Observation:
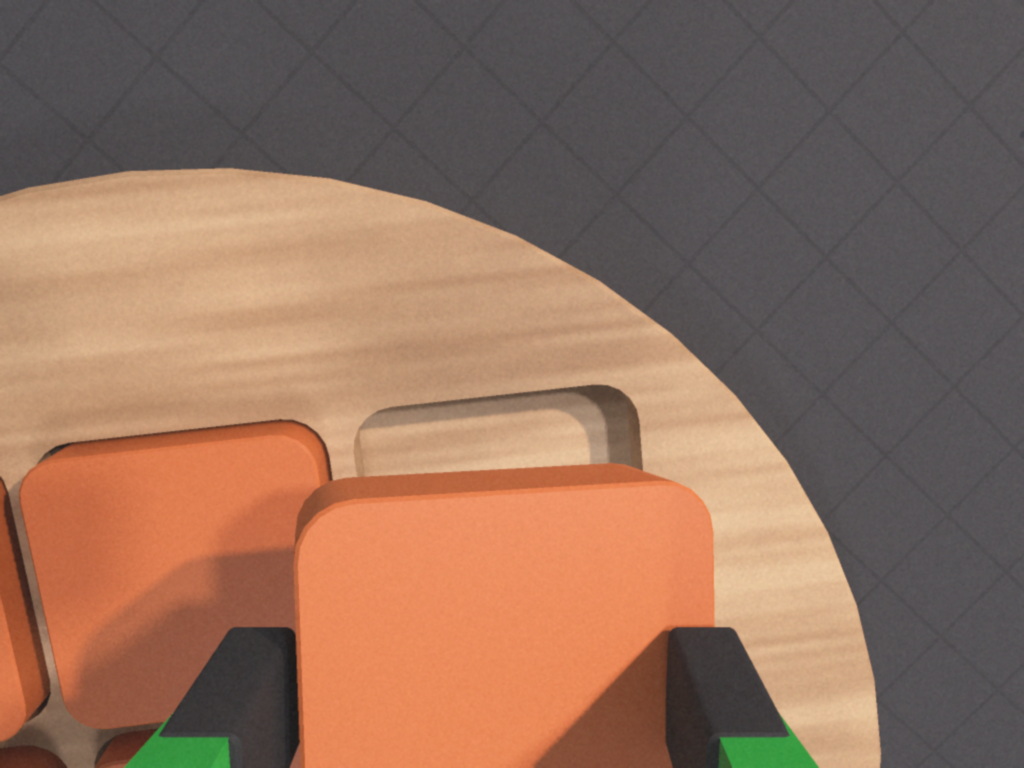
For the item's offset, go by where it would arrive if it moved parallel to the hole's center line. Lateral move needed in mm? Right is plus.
6.1 mm

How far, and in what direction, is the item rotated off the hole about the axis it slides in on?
6 degrees clockwise

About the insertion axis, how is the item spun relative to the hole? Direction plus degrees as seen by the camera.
CW 6°

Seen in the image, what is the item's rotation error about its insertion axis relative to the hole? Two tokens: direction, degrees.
clockwise 6

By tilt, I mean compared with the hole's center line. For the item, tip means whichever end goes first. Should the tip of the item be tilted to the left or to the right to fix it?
The tip should be tilted to the right.

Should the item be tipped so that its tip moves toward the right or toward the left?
Its tip should move toward the right.

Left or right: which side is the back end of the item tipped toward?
Right

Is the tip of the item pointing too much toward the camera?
No
